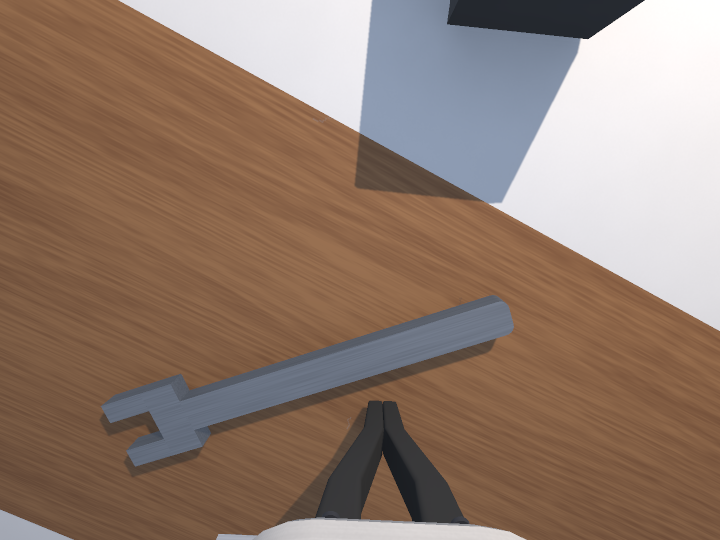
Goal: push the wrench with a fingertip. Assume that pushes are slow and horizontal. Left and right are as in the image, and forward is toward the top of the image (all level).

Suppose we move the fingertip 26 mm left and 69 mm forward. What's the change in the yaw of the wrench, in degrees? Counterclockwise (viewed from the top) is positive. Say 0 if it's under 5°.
34

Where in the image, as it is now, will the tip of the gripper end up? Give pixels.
(323, 274)

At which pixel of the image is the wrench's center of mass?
(287, 380)

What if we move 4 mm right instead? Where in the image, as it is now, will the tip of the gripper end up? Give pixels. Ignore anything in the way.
(390, 414)
